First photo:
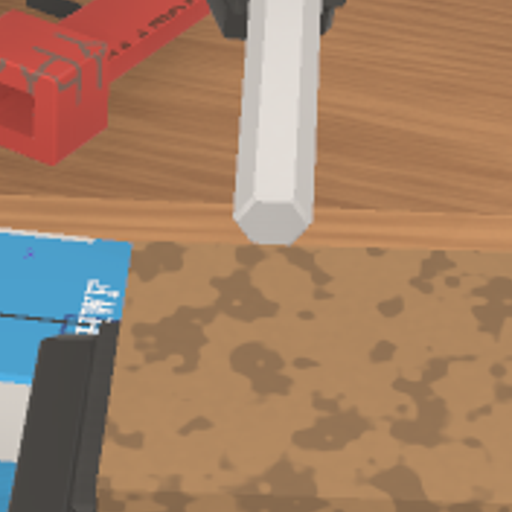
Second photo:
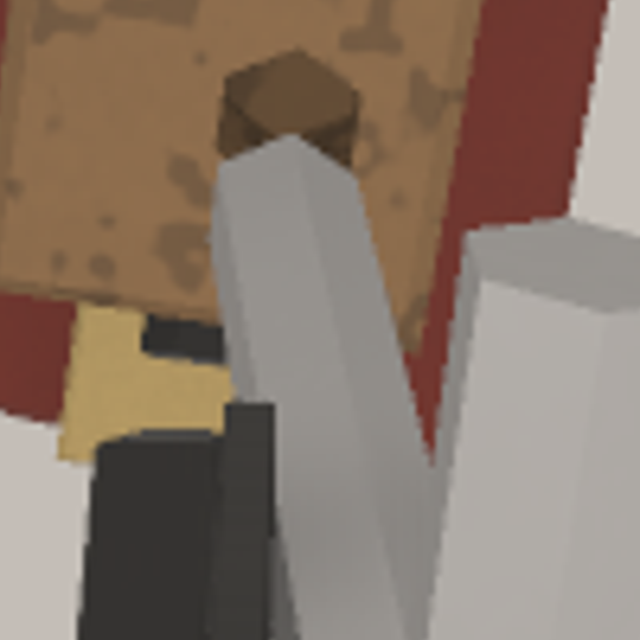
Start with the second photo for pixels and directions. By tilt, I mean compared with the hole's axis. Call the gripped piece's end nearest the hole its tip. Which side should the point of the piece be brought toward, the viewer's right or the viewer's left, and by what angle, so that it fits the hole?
The viewer's right, 6°
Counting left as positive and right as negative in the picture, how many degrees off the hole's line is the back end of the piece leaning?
-6°
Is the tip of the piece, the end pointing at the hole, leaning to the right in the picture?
No
